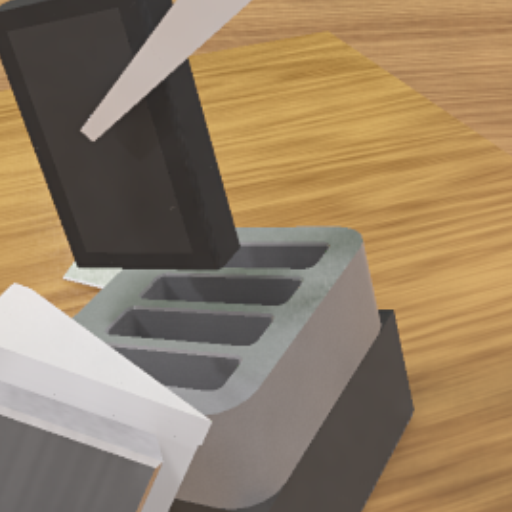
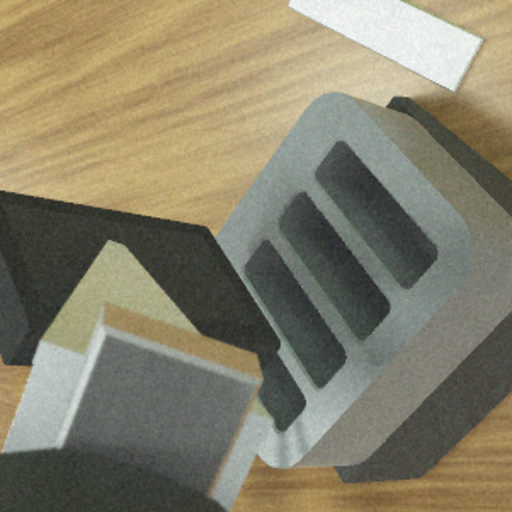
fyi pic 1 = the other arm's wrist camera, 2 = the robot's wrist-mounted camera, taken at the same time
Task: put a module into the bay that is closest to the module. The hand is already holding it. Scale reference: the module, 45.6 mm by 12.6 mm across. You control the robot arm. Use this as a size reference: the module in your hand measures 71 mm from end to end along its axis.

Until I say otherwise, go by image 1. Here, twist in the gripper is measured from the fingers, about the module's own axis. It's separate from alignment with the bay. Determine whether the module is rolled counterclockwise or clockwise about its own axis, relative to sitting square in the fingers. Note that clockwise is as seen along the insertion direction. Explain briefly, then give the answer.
Across its tip, its midline runs from (86, 256) to (232, 257)
Square in the fingers, that would run from (76, 268) to (240, 244)
So it's rolled about 17° clockwise
So: Clockwise
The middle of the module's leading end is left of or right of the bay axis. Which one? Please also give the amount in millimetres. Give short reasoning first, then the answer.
Tip at (154, 257), bay at (185, 324)
Gap along the axis ≈ 21.0 mm
Pushed straight in, it lands at (176, 324)
Its miss has a component of 8.0 px left
Scale that way ≈ 3.73 px/mm
Offset = 8.0 / 3.73 = 2.1 mm
So: Left, 2.1 mm
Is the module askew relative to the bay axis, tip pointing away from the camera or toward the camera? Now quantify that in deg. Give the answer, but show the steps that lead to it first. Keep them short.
Tip at (154, 257)
50 mm back along its center line: (96, 76)
If it were straight, that would be at (95, 76)
The difference has a component of 0.1 px toward the camera
At about 0.96 px/mm, that's 0.1 / 0.96 = 0.1 mm
Its rear end leans asin(0.1 / 50) = 0° that way
So: 0°
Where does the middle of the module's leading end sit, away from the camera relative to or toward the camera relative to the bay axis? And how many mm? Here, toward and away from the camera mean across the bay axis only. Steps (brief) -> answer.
Image 1: tip at (154, 257), bay at (185, 324)
Image 2: tip at (229, 296), bay at (289, 309)
Let g be the gap along the axis, d the offset away from image 1's camera, and s the offset to the right in image 1
s ≈ -2.2 mm
In image 1 it looks 19.1 mm out along the axis: 0.87 g + 0.49 d = 19.1
In image 2 it looks -1.7 mm across the axis (down is positive): -1.0 d + 0.05 s = -1.7
Solving: g = 21.1 mm, d = 1.6 mm
So: Away, 1.6 mm
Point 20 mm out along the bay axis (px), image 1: (164, 260)
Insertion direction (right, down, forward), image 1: [0.33, 0.85, 0.42]
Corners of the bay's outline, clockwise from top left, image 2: (264, 235), (347, 357), (317, 391), (240, 268)
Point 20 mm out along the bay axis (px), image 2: (237, 304)
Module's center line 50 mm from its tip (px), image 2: (70, 278)
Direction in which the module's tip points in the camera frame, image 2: [0.79, 0.14, 0.60]
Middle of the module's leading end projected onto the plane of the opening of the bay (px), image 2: (285, 303)
